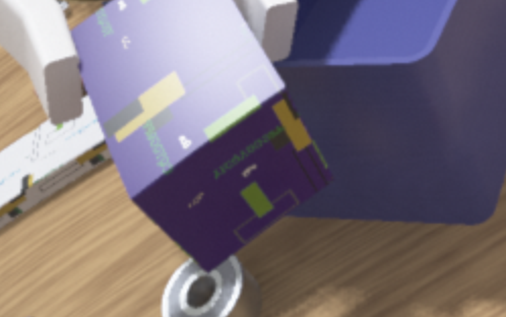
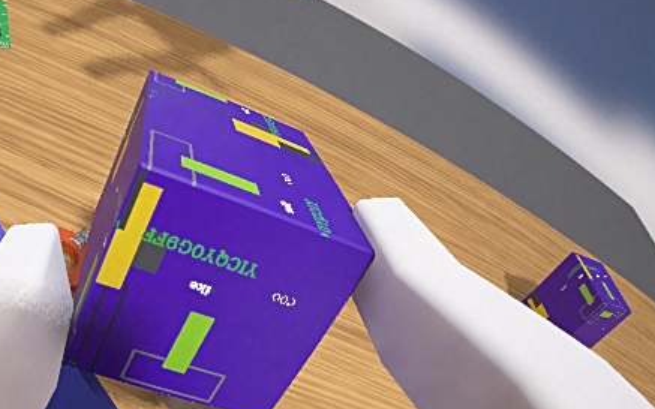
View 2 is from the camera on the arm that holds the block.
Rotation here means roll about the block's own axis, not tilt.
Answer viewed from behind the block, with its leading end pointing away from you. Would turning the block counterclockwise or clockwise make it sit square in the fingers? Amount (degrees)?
26.6° counterclockwise

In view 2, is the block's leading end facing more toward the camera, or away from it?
away

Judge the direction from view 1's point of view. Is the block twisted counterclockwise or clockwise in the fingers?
counterclockwise

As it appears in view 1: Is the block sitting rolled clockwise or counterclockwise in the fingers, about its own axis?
counterclockwise

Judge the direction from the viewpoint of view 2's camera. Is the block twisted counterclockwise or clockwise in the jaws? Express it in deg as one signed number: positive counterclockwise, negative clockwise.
-26.6

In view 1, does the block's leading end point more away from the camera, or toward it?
toward
